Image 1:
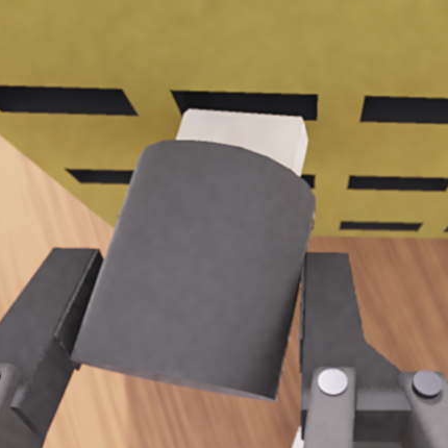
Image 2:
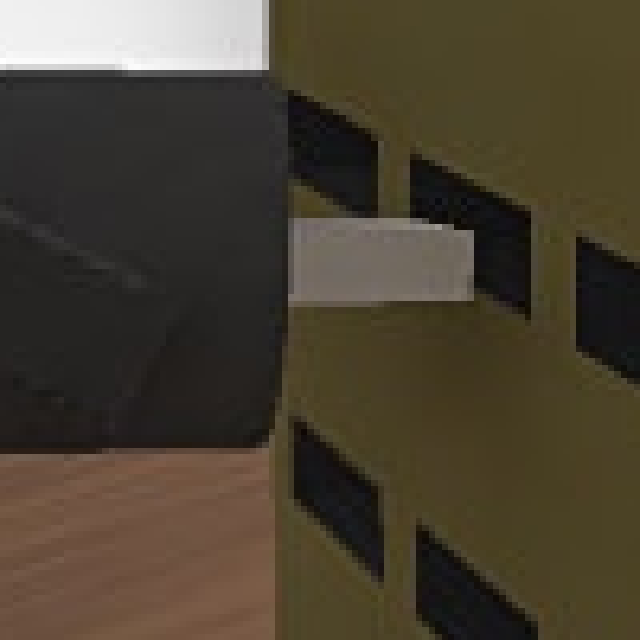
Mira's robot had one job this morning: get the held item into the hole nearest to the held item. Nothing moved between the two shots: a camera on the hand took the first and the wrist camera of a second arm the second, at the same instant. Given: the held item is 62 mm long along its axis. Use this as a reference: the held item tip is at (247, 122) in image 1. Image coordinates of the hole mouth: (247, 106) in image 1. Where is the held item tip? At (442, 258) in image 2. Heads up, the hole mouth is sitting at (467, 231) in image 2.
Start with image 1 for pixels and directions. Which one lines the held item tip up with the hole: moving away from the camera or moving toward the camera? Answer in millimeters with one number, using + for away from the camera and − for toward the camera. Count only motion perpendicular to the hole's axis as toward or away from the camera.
-2.4
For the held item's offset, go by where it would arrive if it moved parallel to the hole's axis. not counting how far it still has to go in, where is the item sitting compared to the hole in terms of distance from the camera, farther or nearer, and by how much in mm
farther, 2.4 mm
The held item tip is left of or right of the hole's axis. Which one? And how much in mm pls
0.3 mm right
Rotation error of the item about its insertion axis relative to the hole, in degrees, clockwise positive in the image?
-9
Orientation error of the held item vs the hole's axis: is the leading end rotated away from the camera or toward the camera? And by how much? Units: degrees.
3° away
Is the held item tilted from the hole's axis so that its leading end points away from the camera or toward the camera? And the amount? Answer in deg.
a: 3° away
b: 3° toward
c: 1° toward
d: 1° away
a
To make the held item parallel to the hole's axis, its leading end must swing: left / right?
Left
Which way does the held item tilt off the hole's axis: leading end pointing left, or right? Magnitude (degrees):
10° right
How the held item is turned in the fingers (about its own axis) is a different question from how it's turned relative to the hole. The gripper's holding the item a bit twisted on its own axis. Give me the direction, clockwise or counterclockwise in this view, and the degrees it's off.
Counterclockwise, 9°
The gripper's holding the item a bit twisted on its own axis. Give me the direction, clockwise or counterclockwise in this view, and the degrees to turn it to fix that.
Clockwise, 9°
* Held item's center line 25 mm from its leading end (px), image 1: (222, 216)
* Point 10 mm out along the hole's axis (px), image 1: (245, 145)
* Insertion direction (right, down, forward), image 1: [0.01, -0.98, 0.21]
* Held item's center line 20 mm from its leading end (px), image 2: (241, 257)
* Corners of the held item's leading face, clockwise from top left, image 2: (417, 220), (473, 232), (471, 299), (415, 281)
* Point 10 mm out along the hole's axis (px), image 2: (372, 242)
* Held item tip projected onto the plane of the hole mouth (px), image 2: (467, 255)
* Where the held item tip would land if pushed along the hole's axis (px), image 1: (248, 112)
